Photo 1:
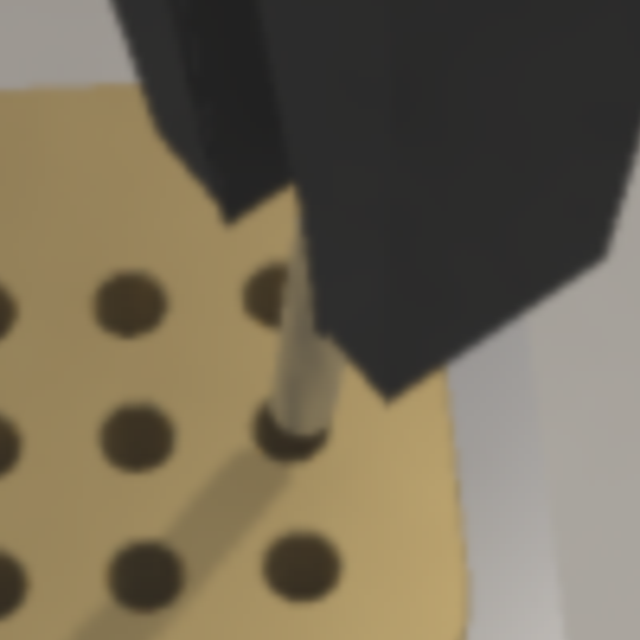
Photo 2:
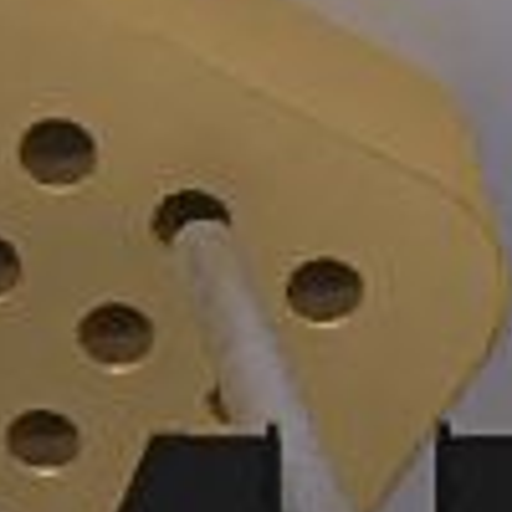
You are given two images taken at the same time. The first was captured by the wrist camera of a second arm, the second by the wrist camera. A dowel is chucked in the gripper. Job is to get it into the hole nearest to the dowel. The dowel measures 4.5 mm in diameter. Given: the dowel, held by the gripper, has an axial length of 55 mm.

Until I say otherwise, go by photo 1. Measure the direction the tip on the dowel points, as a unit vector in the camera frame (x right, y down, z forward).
[-0.06, 0.16, 0.99]
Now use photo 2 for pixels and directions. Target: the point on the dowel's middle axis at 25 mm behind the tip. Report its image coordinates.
(279, 447)
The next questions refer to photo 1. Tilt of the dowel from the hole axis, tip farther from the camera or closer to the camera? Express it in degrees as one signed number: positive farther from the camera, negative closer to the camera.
+11
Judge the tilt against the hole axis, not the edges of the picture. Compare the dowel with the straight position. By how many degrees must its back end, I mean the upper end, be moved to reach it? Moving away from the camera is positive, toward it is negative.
+11°
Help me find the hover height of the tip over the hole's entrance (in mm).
4.2 mm
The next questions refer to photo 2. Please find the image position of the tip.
(204, 247)
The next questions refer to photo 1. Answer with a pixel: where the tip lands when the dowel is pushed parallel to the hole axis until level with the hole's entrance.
(302, 434)
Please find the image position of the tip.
(302, 403)
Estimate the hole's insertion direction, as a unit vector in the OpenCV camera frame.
[-0.01, 0.34, 0.94]
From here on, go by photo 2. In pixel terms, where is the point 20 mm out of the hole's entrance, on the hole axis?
(188, 360)
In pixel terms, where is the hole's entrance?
(191, 226)
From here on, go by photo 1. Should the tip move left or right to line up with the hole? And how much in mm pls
left, 0.8 mm
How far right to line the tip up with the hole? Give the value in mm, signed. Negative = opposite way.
-0.8
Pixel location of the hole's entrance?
(290, 427)
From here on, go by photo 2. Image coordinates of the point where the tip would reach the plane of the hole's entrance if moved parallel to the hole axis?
(204, 221)
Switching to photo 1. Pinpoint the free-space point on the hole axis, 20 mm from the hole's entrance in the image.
(293, 265)
